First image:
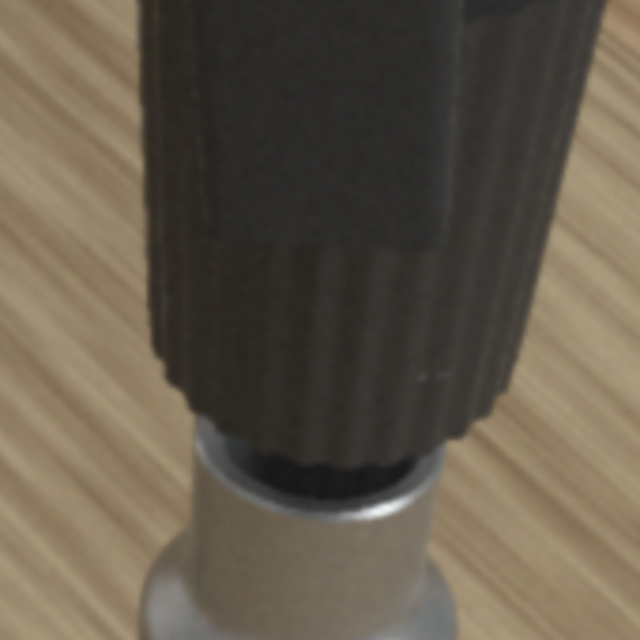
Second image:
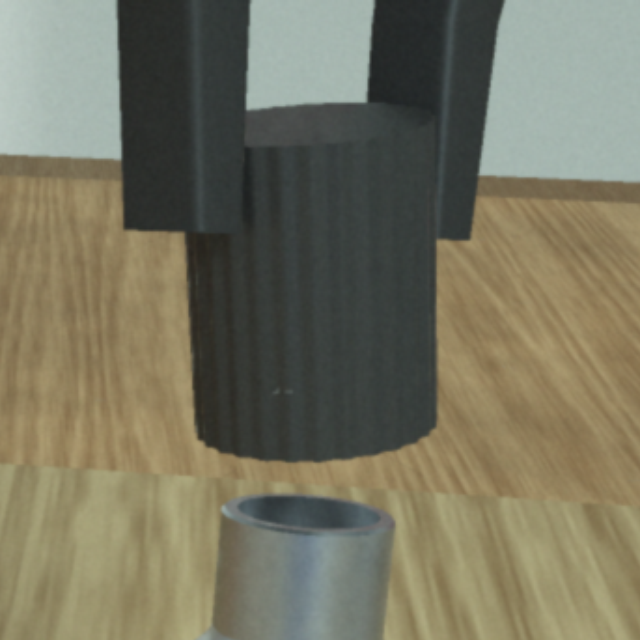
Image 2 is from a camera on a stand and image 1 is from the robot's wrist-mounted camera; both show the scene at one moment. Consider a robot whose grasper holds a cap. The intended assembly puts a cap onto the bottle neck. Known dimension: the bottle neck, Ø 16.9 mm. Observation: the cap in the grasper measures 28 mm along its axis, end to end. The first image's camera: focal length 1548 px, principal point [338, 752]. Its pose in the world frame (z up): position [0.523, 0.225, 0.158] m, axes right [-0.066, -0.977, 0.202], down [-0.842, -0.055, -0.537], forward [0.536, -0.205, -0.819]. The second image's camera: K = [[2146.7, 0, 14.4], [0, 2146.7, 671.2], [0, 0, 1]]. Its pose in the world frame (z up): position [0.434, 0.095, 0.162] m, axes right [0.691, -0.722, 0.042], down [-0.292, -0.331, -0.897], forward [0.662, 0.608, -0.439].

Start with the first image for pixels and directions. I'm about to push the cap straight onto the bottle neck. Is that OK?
Not yet. Swing the cap's rear end 10 degrees away from the camera, pivoting on its leading end. Then guide it straight on.
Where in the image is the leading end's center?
[335, 325]
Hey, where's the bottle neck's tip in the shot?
[320, 430]
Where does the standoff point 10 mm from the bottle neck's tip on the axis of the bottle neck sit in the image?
[335, 301]
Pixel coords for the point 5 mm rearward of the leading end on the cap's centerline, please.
[341, 262]
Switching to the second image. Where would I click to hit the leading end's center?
[315, 425]
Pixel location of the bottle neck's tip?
[308, 512]
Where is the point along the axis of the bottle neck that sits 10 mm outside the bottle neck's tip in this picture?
[318, 410]
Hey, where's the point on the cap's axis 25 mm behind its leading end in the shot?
[307, 161]
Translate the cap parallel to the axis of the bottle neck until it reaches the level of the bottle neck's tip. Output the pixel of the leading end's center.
[306, 512]
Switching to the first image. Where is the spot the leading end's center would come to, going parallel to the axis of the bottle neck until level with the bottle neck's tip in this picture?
[322, 435]
